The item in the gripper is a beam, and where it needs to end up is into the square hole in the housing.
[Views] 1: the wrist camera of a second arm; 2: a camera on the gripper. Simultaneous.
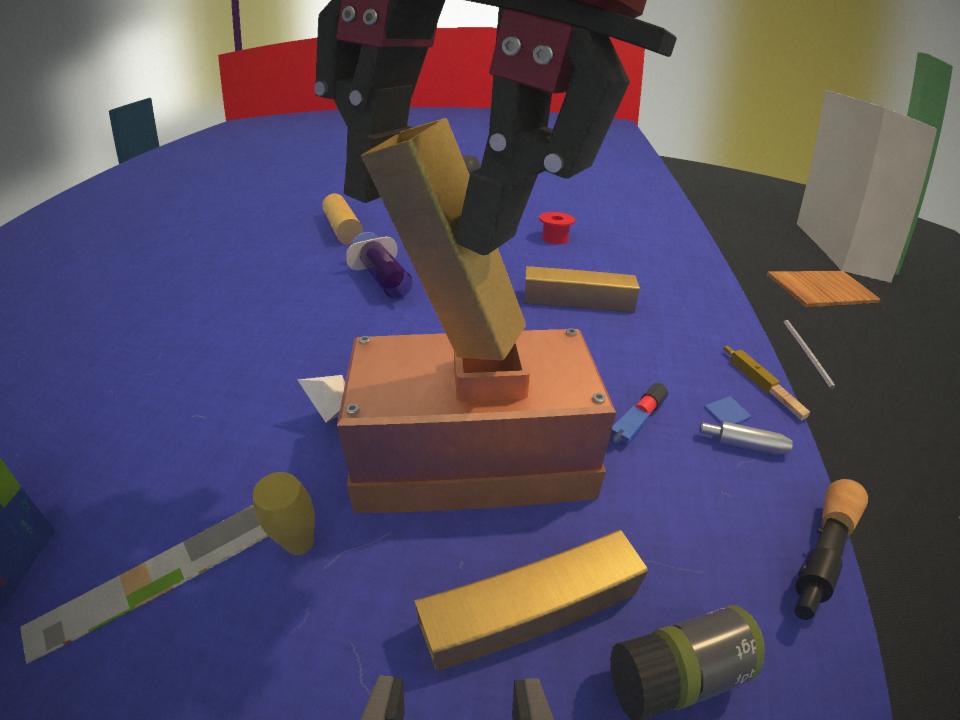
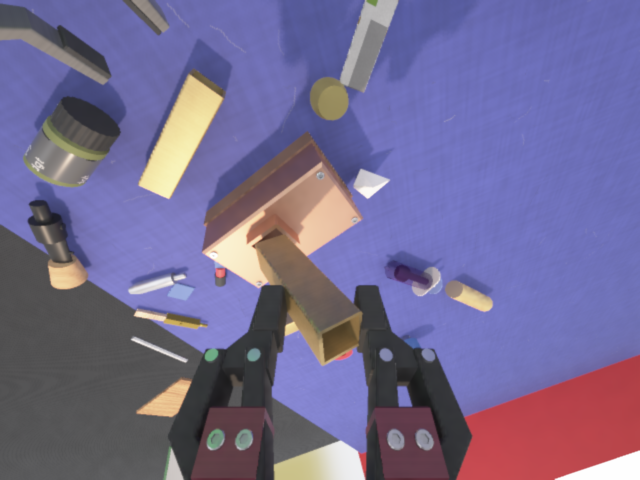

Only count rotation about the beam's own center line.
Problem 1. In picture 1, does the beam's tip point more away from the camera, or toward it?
away
